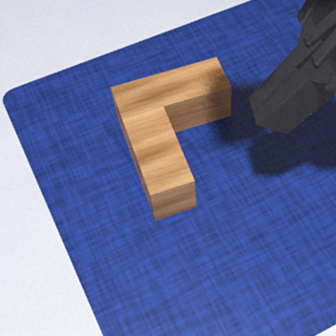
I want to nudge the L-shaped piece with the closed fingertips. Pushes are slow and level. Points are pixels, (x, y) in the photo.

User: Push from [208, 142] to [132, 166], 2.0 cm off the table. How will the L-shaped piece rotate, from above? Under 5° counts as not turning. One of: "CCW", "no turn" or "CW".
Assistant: CW
